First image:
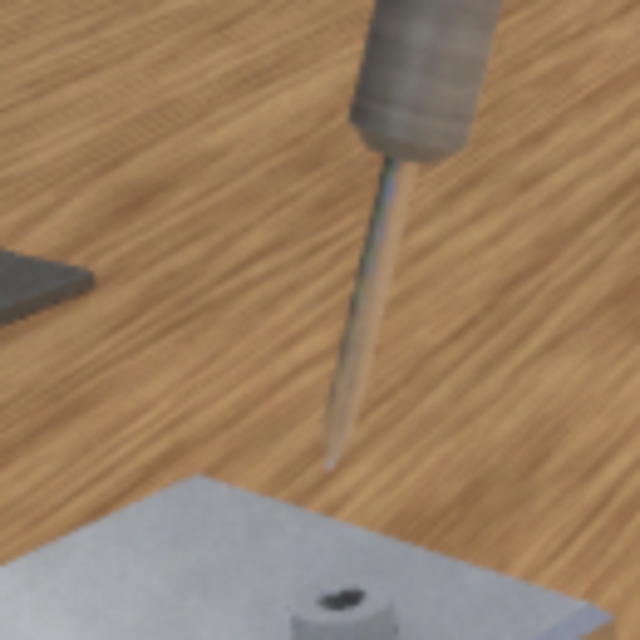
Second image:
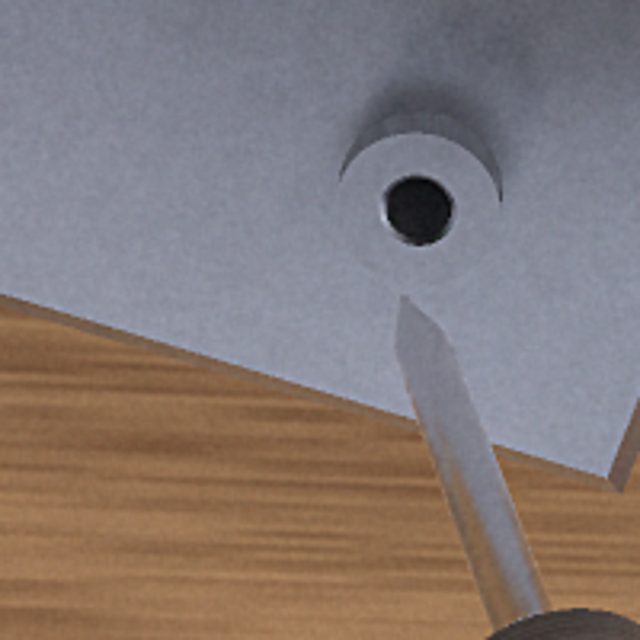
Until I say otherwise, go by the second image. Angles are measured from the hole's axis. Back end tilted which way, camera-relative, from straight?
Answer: Away from the camera.
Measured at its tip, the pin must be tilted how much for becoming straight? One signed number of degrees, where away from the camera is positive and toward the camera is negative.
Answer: +11.0°
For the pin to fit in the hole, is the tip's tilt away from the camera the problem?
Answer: No
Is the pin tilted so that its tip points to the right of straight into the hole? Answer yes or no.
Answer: no
